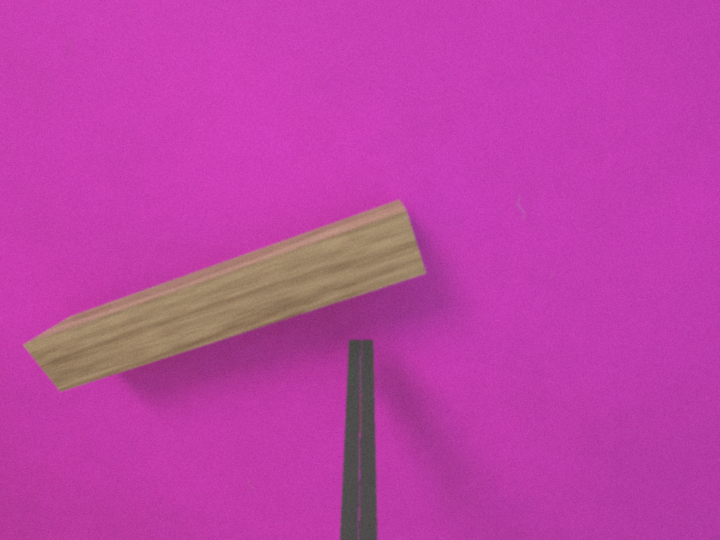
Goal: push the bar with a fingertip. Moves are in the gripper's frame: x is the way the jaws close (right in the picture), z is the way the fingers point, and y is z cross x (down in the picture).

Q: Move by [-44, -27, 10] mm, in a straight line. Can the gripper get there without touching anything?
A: No
